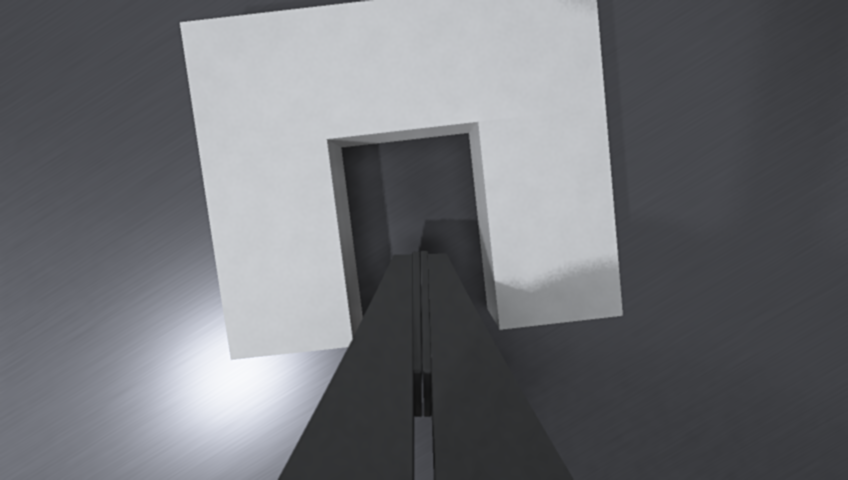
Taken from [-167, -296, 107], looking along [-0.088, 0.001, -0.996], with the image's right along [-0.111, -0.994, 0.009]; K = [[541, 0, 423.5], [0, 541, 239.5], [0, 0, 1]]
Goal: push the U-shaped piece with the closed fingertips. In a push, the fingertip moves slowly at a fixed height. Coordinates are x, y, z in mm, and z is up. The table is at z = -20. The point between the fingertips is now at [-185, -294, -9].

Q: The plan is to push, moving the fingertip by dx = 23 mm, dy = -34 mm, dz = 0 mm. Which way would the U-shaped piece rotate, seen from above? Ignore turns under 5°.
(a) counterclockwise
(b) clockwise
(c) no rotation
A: a
